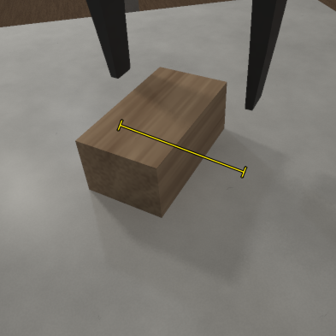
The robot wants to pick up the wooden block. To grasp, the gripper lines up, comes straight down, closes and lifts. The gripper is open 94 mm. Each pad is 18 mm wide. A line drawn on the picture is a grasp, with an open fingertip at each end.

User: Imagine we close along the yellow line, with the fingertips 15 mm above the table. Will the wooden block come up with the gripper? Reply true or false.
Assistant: true
